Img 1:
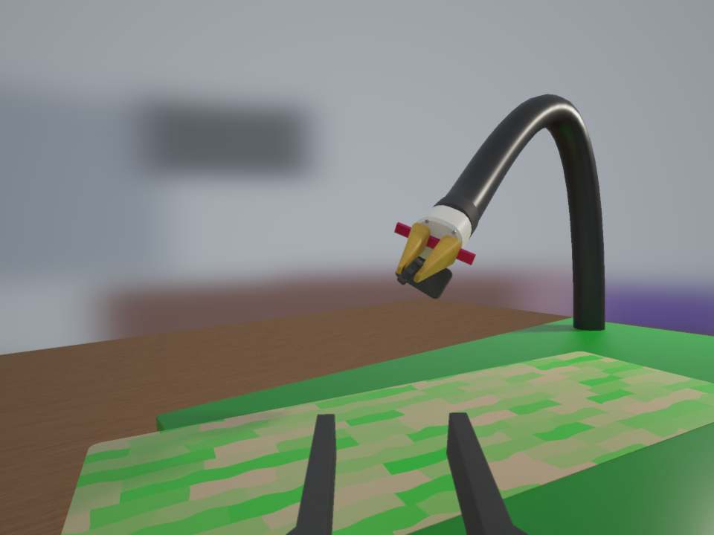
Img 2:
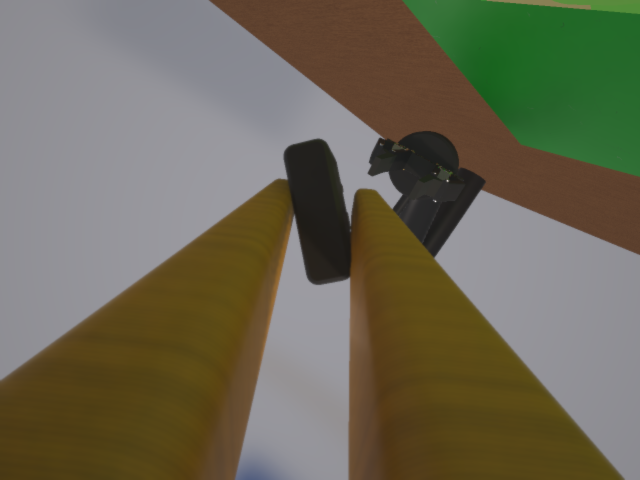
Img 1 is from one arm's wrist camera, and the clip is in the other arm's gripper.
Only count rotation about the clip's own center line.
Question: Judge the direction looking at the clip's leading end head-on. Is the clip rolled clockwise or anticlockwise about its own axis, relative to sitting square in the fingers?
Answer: clockwise
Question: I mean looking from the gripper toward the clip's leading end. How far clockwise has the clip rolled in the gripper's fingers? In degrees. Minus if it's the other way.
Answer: -18.0
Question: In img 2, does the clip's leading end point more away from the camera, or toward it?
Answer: away
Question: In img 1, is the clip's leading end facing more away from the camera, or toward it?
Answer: toward
